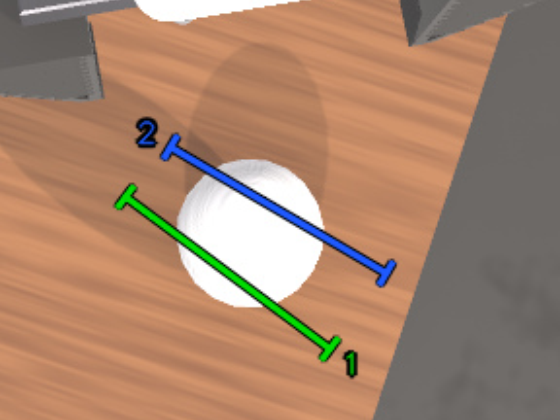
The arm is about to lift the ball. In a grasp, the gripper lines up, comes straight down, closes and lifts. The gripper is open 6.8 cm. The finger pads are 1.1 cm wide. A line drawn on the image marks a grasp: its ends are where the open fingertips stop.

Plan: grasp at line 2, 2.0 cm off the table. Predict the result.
It's held firmly, and lifts cleanly.
